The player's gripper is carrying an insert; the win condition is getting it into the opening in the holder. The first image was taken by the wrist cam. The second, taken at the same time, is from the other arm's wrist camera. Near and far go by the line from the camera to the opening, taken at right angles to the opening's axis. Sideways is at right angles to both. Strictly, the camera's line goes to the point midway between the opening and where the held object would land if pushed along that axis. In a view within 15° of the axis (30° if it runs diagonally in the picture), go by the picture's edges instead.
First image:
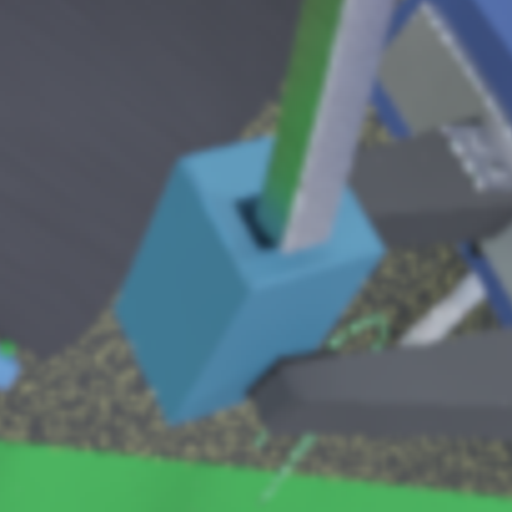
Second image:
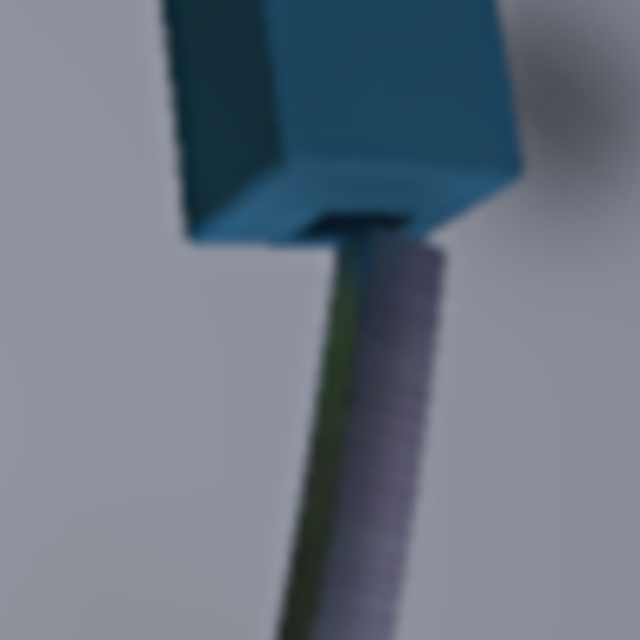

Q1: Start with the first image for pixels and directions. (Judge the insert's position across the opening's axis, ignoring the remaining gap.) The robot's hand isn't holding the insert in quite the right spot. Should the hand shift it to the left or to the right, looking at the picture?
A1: It should shift it to the left.
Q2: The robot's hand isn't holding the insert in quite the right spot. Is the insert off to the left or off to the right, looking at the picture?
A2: It's off to the right.
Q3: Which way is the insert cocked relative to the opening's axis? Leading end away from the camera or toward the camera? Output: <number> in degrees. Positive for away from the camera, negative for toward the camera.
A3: -9
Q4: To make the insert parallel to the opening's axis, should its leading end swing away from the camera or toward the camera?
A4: Away
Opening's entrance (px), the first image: (271, 218)
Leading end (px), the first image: (291, 228)
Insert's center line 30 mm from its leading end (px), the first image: (334, 61)
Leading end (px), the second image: (391, 248)
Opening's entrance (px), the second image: (353, 227)
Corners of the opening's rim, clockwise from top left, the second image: (288, 238), (329, 210), (420, 215), (375, 243)
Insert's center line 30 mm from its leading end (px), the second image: (346, 565)
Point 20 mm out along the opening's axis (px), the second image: (372, 441)
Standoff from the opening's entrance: 2 mm
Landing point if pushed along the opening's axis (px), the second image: (388, 226)
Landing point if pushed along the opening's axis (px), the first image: (286, 235)
